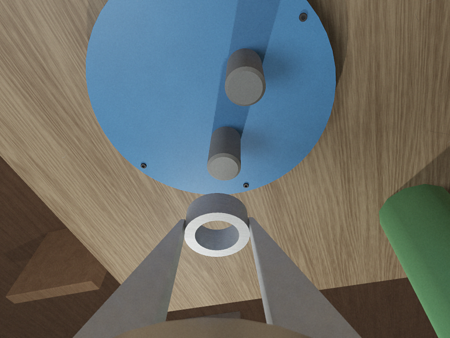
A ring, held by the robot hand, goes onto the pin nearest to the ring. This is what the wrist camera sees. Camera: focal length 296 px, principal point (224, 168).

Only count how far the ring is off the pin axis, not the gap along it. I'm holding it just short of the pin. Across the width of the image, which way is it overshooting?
To the left.
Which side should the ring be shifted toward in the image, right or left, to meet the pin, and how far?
Right, 2 mm
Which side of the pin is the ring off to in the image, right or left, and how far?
Left, 2 mm
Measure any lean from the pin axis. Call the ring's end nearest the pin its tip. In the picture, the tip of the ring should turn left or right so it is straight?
right
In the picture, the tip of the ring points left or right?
left
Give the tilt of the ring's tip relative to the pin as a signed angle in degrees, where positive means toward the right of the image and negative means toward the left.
-4°
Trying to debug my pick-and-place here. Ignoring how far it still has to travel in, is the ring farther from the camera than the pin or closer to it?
Farther
